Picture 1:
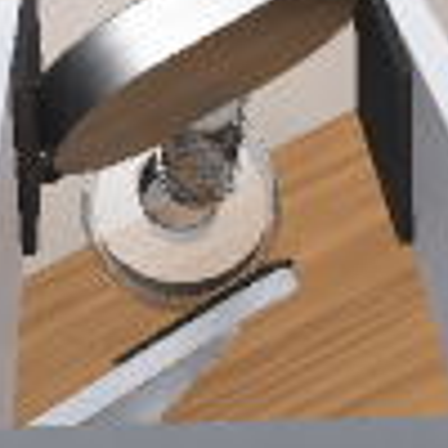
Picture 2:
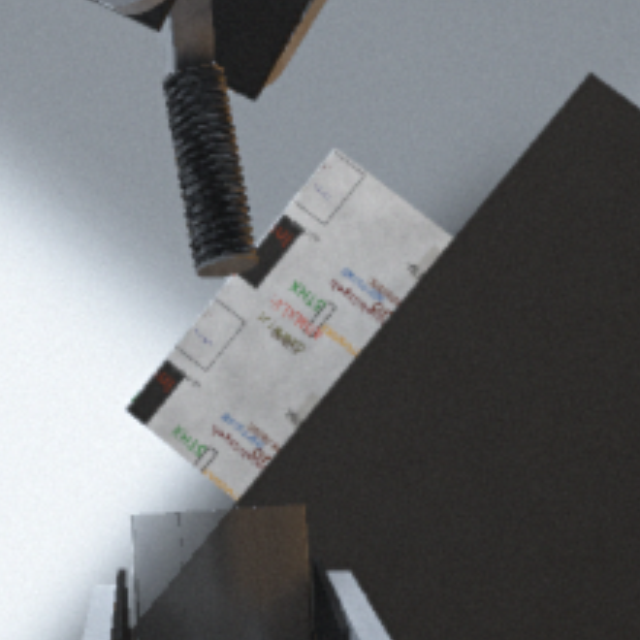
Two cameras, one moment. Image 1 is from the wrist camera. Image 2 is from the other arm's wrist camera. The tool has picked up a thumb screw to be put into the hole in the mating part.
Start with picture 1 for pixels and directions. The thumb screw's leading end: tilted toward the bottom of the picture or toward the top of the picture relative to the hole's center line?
Down

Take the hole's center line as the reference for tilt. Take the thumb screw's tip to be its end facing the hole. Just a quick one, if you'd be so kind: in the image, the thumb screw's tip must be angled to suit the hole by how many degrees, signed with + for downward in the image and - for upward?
-7°

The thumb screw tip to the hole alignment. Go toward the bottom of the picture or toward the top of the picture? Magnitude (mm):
2.6 mm up

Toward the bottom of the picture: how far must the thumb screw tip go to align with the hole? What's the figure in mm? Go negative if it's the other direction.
-2.6
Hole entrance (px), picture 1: (179, 186)
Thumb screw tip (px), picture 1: (196, 169)
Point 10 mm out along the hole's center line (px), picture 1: (179, 172)
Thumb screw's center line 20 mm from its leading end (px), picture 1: (200, 103)
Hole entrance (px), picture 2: (216, 509)
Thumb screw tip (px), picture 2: (226, 268)
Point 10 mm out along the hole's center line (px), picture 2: (211, 425)
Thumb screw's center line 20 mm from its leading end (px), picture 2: (199, 111)
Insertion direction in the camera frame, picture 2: [0.06, 1.00, -0.04]
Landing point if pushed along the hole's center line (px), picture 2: (242, 508)
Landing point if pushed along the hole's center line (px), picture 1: (195, 209)
